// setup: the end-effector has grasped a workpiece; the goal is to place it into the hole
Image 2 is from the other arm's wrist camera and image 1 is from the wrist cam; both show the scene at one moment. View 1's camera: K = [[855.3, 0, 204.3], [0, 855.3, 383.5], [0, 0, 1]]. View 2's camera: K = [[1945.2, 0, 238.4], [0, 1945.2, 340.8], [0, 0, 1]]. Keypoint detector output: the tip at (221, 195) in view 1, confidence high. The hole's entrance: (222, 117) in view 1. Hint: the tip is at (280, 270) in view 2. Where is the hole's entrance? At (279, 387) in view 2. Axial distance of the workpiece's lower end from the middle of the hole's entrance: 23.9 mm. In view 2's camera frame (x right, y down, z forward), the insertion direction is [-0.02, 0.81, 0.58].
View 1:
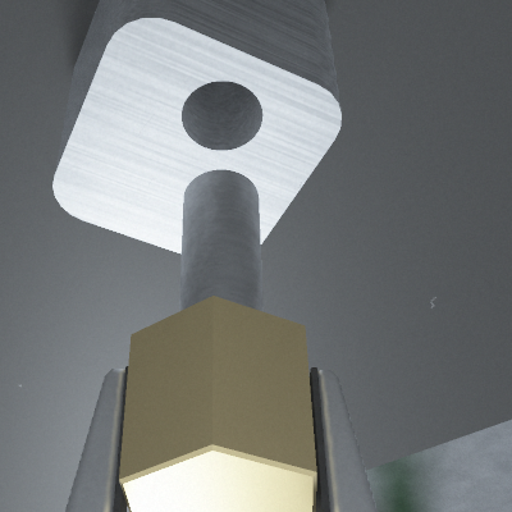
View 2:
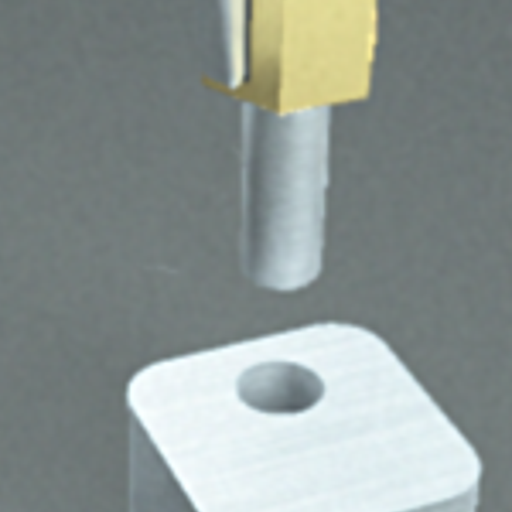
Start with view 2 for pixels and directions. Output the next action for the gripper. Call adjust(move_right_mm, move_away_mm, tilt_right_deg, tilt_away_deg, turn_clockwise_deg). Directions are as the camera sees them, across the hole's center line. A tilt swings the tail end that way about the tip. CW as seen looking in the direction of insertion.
adjust(0.7, -0.3, 0, 0, 0)
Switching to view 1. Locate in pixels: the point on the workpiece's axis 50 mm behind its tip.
(221, 430)
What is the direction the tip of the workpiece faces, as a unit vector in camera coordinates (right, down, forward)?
[0.01, -0.80, 0.61]
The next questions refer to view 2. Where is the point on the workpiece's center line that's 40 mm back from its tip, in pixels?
(289, 53)
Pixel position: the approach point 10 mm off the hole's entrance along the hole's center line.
(281, 340)
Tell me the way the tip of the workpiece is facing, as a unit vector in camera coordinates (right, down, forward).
[-0.02, 0.81, 0.59]
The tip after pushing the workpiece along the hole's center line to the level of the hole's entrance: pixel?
(275, 386)
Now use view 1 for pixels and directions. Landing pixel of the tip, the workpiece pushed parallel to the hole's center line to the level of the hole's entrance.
(221, 113)
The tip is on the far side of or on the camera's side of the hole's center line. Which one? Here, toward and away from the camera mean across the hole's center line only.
Camera's side
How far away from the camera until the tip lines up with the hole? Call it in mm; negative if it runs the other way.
0.7
